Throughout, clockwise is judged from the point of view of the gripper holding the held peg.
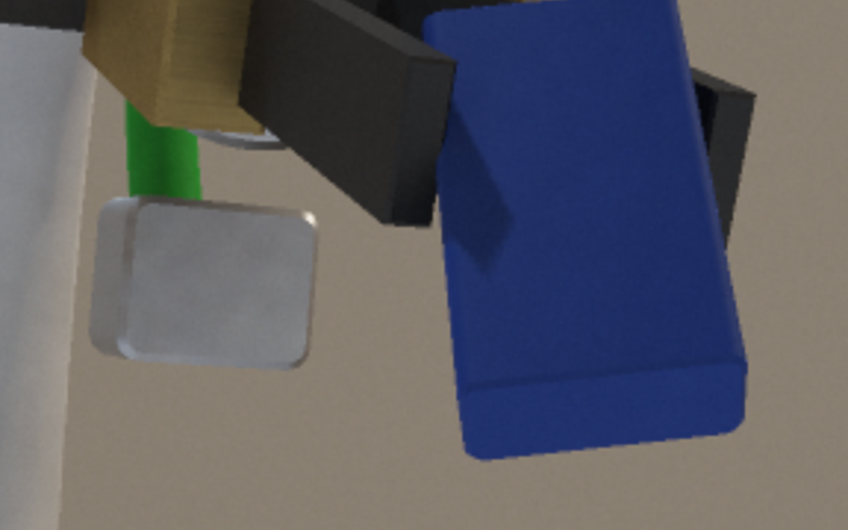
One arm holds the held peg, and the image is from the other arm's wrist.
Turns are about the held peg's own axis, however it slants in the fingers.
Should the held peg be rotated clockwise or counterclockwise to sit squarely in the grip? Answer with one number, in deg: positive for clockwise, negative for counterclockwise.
-24
